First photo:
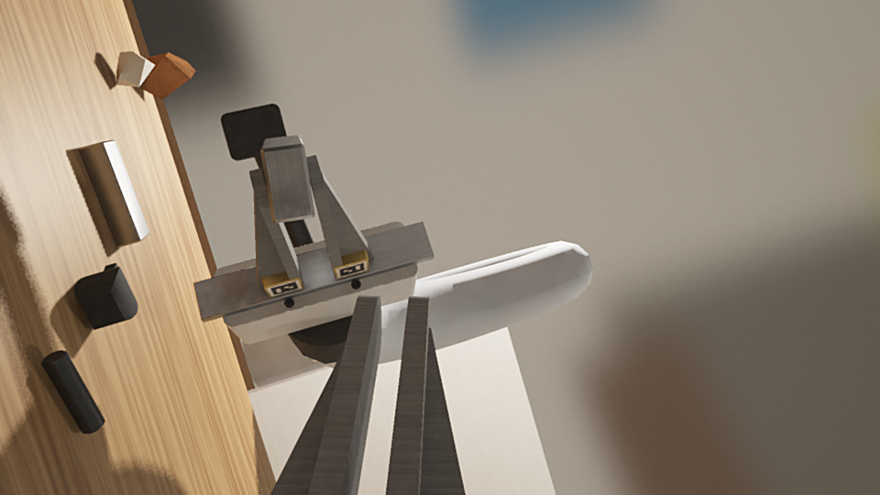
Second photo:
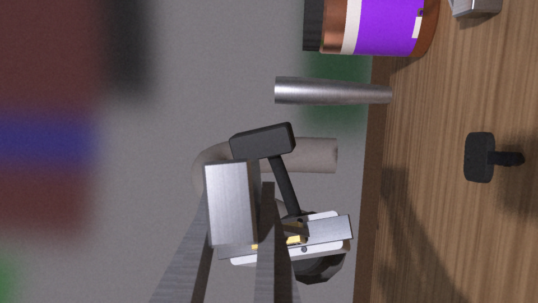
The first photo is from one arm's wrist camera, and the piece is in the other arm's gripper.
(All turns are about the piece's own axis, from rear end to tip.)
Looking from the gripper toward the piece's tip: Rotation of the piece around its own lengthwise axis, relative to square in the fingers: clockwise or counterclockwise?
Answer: Counterclockwise
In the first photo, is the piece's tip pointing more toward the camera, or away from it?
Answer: Toward
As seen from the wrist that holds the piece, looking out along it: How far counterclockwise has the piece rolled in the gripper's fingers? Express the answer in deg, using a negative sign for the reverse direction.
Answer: 6
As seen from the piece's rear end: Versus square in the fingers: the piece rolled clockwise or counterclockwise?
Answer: Counterclockwise
